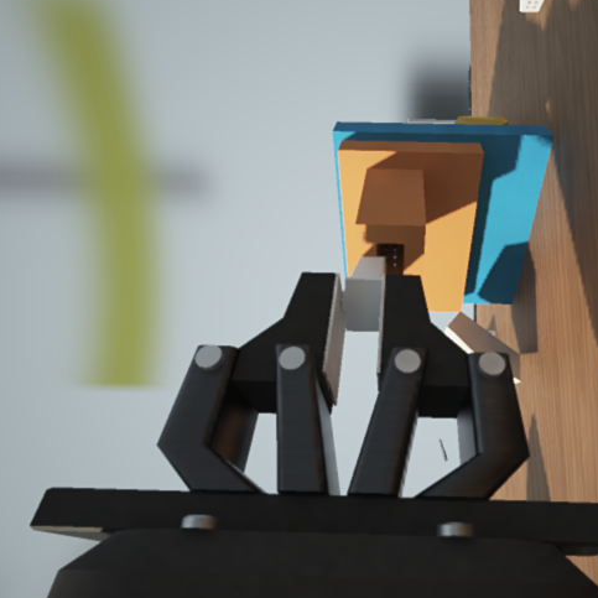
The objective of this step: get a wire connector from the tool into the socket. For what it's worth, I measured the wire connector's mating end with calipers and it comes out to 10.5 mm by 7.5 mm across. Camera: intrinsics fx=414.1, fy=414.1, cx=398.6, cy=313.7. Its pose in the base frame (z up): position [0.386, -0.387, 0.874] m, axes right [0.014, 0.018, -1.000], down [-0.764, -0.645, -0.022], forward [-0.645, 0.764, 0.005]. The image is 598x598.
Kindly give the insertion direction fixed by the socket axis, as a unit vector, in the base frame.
[0.00, 1.00, 0.00]

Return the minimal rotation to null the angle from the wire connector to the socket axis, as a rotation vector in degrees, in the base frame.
[0, 0, -21]

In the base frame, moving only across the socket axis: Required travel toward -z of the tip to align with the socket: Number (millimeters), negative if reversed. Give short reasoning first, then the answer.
Move to the right ≈ 4.7 mm, along [-0.09, 0.00, -1.00]
Move away from the viewer ≈ -4.2 mm, along [-1.00, 0.00, 0.09]
z: 4.7 × -1.0 + -4.2 × 0.09 = -5.1 mm
Answer: 5.1

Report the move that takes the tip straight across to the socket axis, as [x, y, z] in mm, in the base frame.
[3.8, 0.0, -5.0]

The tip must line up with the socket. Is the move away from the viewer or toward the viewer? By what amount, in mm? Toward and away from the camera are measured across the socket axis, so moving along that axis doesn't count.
Toward, 4.2 mm

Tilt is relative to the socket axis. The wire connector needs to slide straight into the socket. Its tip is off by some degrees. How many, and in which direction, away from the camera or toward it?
21 degrees, away from the camera.

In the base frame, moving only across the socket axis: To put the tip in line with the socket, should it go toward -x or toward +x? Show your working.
Move to the right ≈ 4.7 mm, along [-0.09, 0.00, -1.00]
Move away from the viewer ≈ -4.2 mm, along [-1.00, 0.00, 0.09]
x: 4.7 × -0.09 + -4.2 × -1.0 = 3.8 mm
Answer: +x

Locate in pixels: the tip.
(372, 274)

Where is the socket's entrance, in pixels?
(390, 260)

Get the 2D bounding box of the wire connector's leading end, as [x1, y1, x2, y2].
[359, 256, 385, 292]

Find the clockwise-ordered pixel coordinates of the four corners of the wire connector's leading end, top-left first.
(359, 256), (385, 256), (385, 292), (359, 292)

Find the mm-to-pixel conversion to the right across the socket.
3.5

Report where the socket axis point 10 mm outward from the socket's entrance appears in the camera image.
(389, 280)

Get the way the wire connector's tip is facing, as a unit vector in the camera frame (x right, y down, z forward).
[0.01, -0.32, 0.95]

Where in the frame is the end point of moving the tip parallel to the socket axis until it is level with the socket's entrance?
(373, 270)
